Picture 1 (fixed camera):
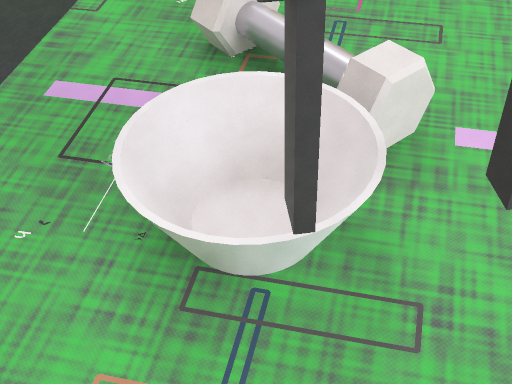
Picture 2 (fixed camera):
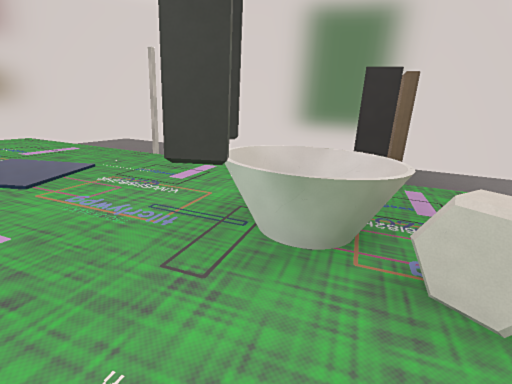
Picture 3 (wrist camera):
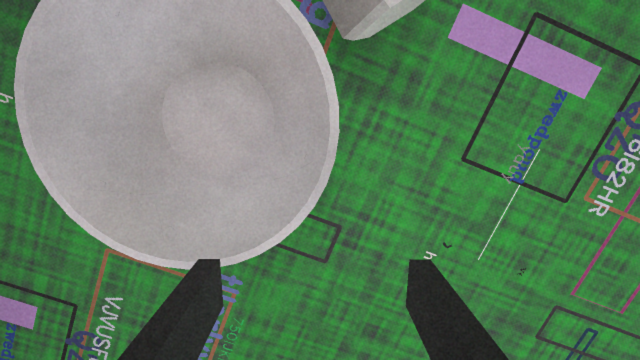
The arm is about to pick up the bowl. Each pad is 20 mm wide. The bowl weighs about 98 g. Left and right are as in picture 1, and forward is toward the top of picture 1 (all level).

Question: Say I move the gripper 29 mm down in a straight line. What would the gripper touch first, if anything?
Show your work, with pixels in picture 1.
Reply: Path of the gripper's tip: (403, 205) to (394, 257)
Height above the table: 59 mm to 31 mm
After 11 mm, a finger hits the bowl at (291, 231).
Answer: The bowl
